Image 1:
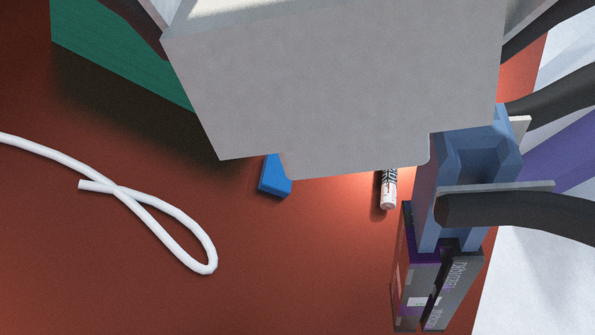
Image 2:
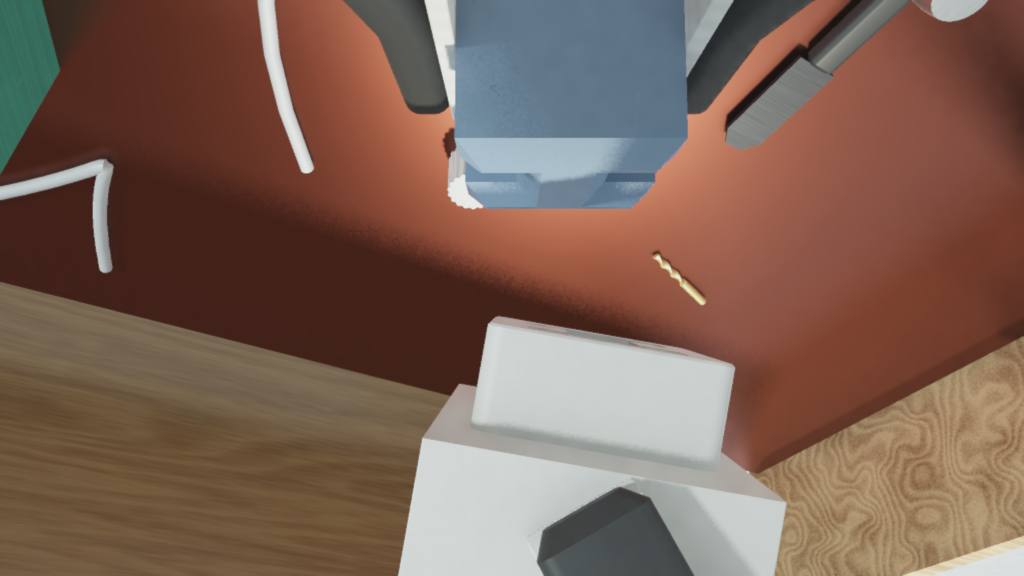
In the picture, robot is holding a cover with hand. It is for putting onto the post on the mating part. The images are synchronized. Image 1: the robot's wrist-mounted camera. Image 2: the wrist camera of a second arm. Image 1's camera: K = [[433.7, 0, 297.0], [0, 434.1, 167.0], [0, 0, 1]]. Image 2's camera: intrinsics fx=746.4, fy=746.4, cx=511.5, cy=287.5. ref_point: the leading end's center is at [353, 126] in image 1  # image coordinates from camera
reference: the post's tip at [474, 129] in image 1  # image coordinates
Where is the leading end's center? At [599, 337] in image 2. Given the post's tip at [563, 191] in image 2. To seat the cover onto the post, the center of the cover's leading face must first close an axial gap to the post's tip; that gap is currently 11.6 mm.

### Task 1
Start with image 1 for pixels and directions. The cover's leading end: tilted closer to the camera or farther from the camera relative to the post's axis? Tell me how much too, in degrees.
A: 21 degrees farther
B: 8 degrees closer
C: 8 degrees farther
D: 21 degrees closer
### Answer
B
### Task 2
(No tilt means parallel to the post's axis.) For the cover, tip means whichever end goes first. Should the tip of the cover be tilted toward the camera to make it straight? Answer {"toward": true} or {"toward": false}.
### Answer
{"toward": false}
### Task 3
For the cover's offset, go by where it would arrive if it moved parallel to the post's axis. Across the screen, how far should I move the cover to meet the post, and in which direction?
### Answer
25.6 mm to the right
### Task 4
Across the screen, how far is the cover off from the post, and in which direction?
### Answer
25.6 mm to the left
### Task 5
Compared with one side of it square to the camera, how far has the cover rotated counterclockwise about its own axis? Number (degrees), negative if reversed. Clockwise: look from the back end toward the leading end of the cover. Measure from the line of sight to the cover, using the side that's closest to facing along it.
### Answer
-4
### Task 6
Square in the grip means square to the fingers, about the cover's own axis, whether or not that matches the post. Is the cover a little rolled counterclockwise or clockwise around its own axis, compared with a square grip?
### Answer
Clockwise
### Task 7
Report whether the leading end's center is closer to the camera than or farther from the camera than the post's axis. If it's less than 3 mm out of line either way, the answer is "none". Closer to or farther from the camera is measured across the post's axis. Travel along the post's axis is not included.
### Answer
Closer
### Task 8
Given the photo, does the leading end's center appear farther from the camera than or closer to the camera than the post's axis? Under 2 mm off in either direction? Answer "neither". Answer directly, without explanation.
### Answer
Closer
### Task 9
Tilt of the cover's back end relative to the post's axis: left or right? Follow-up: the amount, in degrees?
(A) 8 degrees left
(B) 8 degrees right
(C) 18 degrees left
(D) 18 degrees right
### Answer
A
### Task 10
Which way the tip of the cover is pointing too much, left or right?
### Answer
It points too much to the right.
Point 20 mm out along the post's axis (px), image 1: [496, 63]
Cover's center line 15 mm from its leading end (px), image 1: [342, 65]
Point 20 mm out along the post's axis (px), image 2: [565, 417]
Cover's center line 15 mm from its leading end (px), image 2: [579, 455]
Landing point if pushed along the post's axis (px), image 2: [598, 245]
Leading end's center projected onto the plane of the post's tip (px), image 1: [354, 158]
